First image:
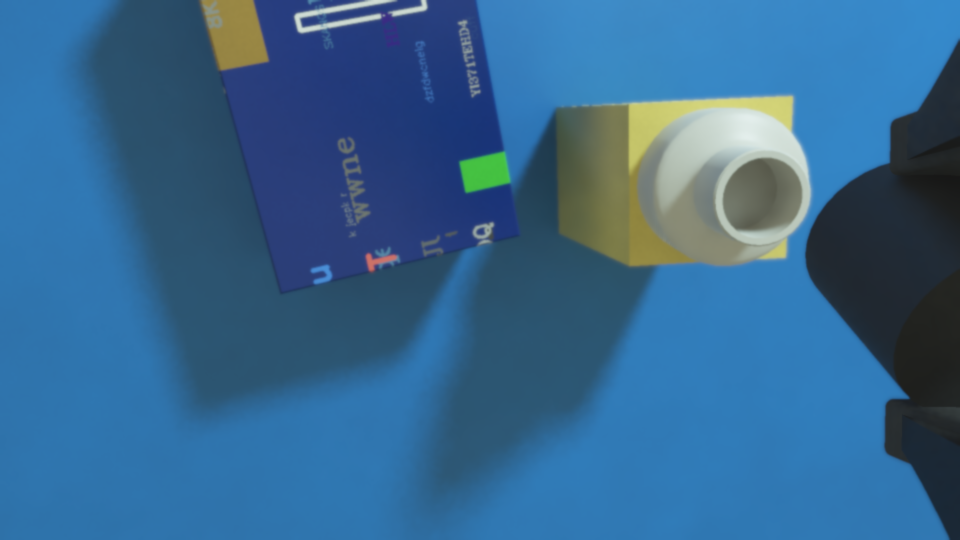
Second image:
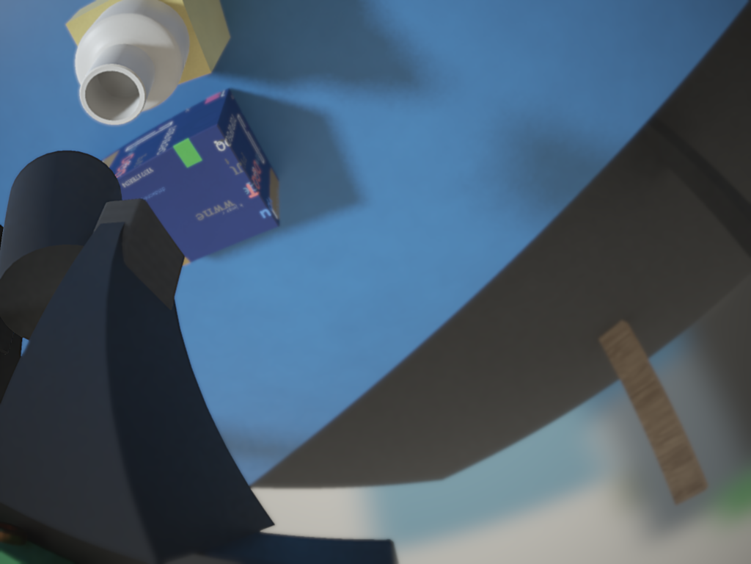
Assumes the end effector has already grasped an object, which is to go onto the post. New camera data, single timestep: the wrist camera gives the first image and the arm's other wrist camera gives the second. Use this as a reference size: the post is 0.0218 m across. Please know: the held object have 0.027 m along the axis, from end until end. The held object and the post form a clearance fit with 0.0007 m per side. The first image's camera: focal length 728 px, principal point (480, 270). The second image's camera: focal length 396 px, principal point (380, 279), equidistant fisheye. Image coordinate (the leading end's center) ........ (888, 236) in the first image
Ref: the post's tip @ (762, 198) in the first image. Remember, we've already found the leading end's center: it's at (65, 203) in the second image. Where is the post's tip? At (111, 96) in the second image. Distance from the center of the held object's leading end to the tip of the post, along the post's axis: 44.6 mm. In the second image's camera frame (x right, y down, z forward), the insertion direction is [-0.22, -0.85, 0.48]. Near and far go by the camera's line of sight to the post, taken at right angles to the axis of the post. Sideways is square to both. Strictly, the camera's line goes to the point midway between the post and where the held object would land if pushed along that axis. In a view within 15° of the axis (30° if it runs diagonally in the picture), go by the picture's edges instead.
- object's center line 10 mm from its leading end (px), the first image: (923, 267)
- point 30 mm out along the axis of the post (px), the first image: (831, 218)
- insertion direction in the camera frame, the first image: [-0.03, -0.21, 0.98]
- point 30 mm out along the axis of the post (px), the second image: (82, 164)
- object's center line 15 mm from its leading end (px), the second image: (64, 252)
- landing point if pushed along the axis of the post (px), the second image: (111, 90)
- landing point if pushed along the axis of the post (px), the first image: (770, 202)
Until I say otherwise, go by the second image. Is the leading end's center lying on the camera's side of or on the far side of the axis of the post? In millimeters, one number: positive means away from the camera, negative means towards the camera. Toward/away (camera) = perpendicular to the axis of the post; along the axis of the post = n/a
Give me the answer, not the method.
-2
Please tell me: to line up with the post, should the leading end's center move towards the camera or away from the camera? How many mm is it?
away, 2 mm
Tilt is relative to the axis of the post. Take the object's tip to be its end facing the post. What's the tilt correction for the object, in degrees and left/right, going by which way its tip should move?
11° right
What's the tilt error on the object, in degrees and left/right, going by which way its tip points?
11° left
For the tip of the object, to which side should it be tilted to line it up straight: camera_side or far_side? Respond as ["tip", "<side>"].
["tip", "camera_side"]
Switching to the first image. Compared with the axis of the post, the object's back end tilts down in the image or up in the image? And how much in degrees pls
down, 17°
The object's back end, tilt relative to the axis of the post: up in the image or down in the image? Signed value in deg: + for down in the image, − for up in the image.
17
